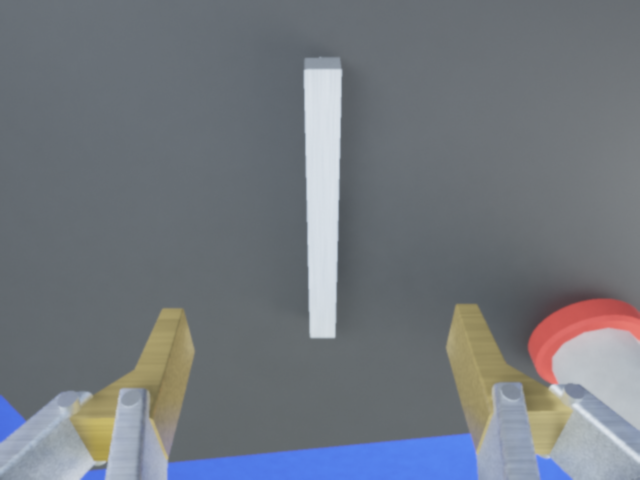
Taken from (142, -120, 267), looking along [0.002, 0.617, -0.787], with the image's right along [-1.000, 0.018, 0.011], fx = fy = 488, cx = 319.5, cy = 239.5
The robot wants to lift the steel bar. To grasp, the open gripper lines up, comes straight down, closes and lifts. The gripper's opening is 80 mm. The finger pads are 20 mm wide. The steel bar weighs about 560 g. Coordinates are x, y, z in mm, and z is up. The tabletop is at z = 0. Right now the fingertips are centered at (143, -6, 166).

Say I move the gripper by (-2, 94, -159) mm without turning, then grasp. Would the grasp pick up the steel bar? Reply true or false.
true

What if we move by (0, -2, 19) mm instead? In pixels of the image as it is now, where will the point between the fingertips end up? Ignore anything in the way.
(320, 377)

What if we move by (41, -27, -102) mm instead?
(221, 111)
